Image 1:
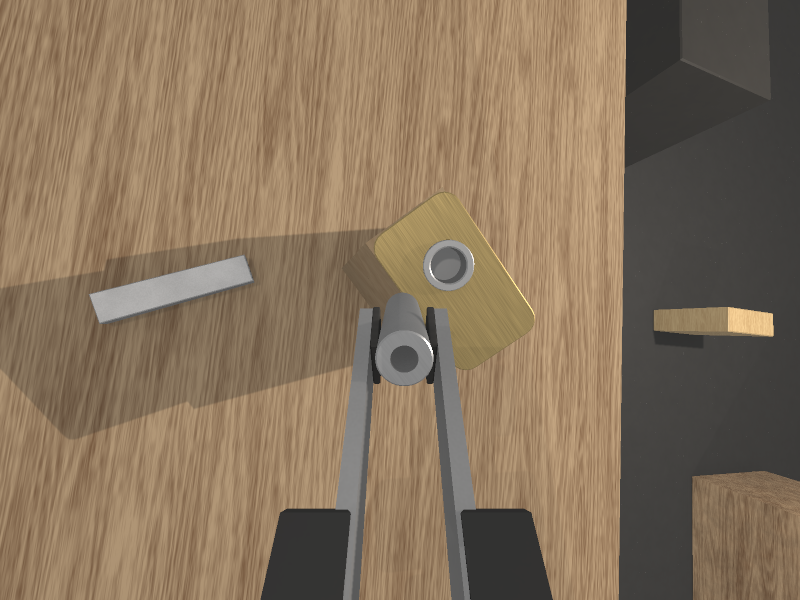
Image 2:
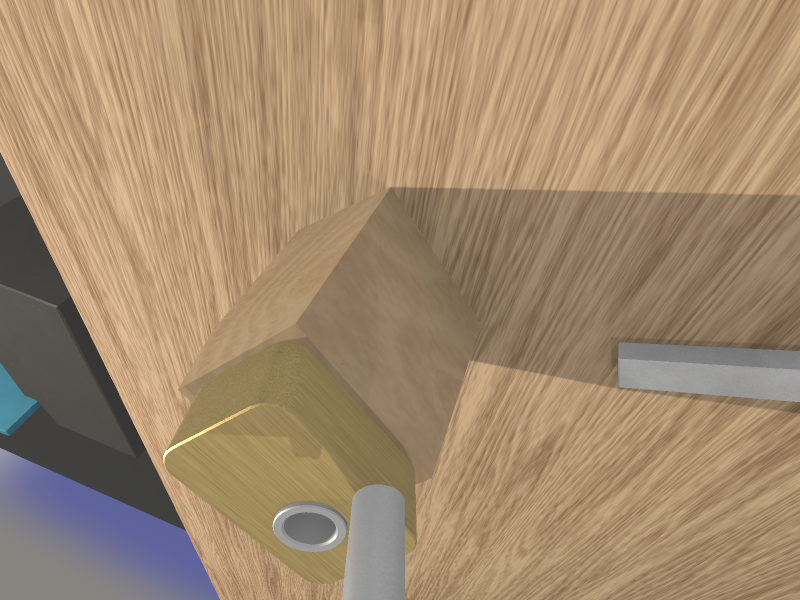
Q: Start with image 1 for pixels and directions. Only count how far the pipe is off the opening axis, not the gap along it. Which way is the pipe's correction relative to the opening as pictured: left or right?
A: Right
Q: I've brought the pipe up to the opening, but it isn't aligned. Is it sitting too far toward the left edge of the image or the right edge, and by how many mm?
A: The left edge, 22 mm
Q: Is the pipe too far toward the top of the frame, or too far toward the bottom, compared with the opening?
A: Too far toward the bottom
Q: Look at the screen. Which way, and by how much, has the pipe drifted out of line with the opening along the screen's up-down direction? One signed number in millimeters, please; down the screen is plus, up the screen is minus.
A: +20 mm
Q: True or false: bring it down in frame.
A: False
